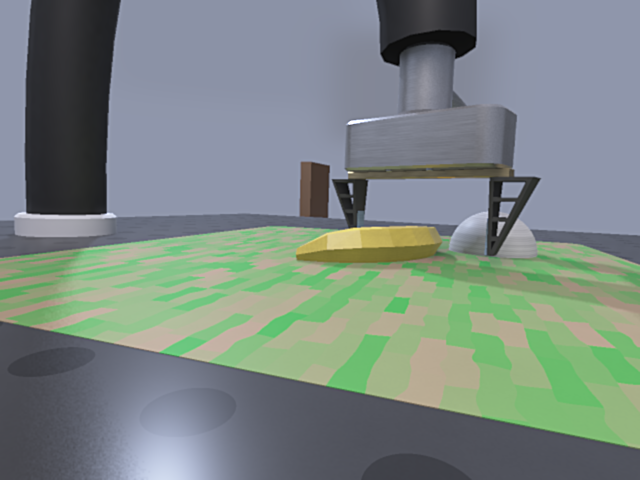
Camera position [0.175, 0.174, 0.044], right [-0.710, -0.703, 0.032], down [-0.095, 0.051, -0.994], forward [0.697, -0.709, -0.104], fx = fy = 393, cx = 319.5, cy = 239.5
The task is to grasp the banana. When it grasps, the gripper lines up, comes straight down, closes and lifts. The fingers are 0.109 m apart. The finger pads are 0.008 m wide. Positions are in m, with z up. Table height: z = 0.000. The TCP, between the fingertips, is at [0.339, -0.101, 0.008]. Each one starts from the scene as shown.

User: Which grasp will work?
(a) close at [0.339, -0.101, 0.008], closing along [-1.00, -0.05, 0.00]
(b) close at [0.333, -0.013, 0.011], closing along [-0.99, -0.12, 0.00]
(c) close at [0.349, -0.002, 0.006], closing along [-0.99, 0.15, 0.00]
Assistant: (a)

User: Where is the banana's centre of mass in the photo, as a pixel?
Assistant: [394, 243]

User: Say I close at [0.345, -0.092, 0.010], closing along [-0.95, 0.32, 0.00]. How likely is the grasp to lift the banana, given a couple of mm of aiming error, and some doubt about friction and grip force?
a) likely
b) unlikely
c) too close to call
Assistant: c

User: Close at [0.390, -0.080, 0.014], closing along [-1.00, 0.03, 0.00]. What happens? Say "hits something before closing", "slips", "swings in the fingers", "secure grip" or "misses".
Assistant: hits something before closing

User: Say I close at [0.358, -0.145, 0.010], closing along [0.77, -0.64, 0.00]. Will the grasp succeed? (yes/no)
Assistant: no
